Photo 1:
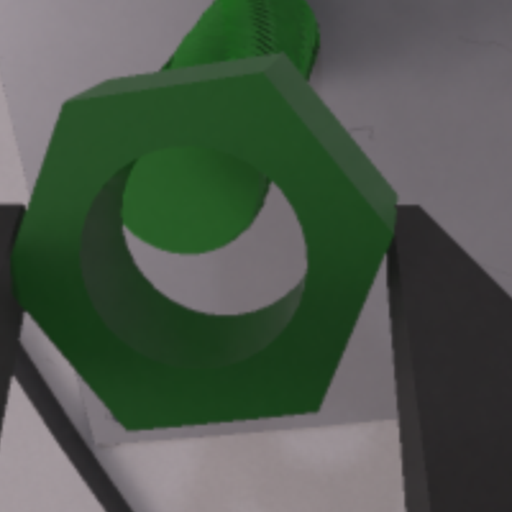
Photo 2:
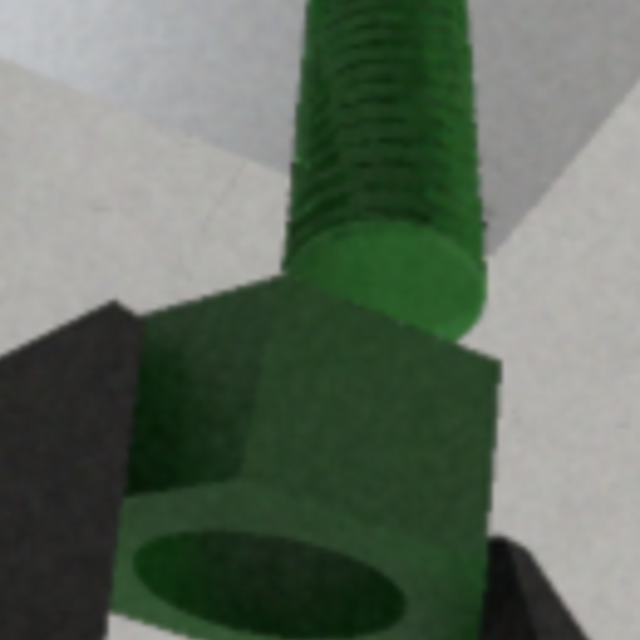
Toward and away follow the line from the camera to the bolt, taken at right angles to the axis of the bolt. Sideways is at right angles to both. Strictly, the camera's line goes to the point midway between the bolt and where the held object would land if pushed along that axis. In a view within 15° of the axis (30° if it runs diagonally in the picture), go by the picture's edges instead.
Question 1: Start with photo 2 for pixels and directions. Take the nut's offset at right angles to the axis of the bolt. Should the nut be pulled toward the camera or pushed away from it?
pushed
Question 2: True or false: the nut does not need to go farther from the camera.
False
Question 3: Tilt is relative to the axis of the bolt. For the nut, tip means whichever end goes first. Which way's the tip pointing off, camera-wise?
Toward the camera.
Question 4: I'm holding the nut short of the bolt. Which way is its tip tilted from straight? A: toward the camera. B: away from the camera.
A
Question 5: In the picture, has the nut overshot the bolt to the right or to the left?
It has overshot to the left.
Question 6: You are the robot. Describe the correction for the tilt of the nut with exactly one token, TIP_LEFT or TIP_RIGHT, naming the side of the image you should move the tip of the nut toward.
TIP_LEFT
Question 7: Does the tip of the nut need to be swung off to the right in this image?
No.
